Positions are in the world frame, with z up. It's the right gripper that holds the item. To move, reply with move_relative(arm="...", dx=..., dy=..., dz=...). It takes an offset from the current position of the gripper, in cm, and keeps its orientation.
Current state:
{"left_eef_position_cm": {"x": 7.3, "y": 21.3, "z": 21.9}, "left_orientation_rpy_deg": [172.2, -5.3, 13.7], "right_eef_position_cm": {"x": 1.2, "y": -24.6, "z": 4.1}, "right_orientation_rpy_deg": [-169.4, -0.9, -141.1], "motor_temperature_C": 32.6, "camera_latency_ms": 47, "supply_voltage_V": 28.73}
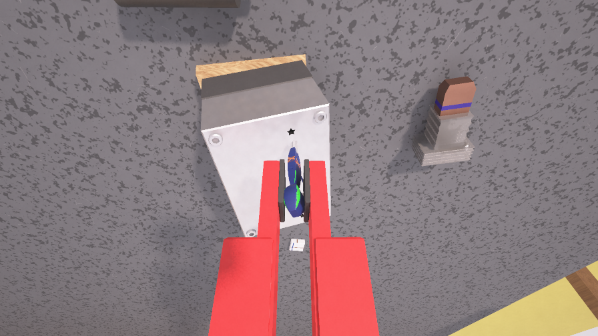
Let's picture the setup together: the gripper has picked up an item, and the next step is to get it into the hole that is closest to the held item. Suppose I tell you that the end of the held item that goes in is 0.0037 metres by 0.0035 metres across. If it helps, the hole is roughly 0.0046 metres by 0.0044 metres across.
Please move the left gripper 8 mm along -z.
move_relative(arm="left", dx=0.0, dy=0.0, dz=-0.8)
